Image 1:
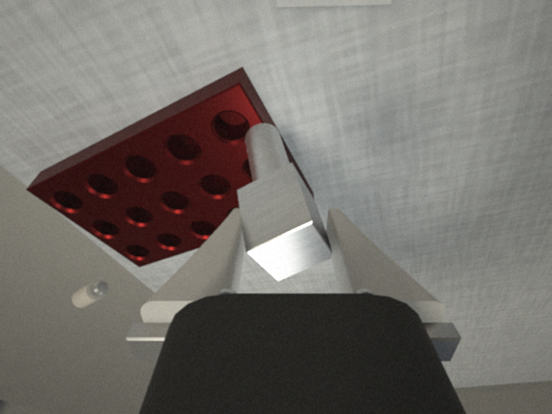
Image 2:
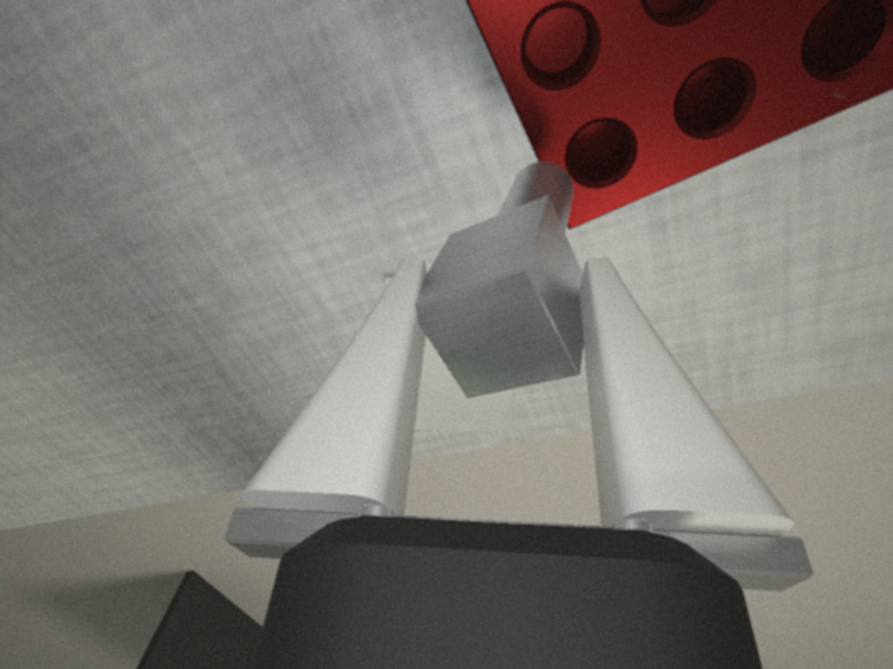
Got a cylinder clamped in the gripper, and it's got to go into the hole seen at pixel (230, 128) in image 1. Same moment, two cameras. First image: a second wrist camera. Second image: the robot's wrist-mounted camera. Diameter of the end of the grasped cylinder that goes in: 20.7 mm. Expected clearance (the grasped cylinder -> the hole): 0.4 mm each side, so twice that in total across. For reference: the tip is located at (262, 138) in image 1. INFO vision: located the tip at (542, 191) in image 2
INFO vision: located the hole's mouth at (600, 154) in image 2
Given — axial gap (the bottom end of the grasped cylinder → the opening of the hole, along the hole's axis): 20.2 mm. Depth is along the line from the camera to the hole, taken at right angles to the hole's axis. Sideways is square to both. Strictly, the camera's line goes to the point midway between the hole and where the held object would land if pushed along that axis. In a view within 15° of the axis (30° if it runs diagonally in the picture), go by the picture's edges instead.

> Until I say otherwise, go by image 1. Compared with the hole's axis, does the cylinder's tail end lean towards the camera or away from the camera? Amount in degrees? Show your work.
Tip at (262, 138)
50 mm back along its center line: (278, 197)
If it were straight, that would be at (259, 198)
The difference has a component of 2.5 px towards the camera
At about 1.49 px/mm, that's 2.5 / 1.49 = 1.7 mm
Its tail end leans asin(1.7 / 50) = 2° that way, so its tip points away from the camera
=> towards, 2°
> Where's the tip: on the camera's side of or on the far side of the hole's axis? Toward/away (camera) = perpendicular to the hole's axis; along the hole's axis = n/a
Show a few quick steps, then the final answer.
Image 1: tip at (262, 138), hole at (230, 128)
Image 2: tip at (542, 191), hole at (600, 154)
Let g be the gap along the axis, d the offset away from image 1's camera, and s the offset to the right in image 1
s ≈ 20.3 mm
In image 1 it looks 1.9 mm out along the axis: 0.55 g + 0.83 d - 0.07 s = 1.9
In image 2 it looks 1.8 mm out along the axis: 0.35 g - 0.73 d - 0.59 s = 1.8
Solving: g = 20.0 mm, d = -9.3 mm
=> camera's side
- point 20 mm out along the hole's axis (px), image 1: (227, 146)
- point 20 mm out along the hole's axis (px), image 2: (609, 174)
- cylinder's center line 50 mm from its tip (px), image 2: (518, 263)
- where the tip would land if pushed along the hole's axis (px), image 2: (539, 171)
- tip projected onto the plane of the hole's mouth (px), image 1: (263, 120)
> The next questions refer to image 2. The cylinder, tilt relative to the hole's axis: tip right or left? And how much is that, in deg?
right, 10°
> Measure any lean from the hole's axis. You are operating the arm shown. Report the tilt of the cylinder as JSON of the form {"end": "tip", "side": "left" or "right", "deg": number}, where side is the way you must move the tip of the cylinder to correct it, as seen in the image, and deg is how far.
{"end": "tip", "side": "left", "deg": 10}
